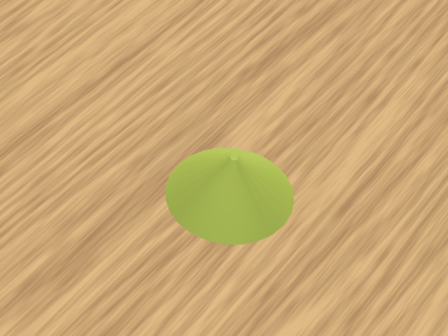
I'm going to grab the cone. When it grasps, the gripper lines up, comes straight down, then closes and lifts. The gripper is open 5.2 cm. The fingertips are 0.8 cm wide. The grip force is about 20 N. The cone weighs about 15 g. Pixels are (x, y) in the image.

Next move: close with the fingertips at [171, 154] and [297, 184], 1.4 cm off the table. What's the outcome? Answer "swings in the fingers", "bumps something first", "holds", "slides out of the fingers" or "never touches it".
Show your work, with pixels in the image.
Way in: clear.
The fingers overlap it by 0.8 cm from their tips.
They meet a corner or a slope.
That's too steep for friction to hold.
Answer: slides out of the fingers
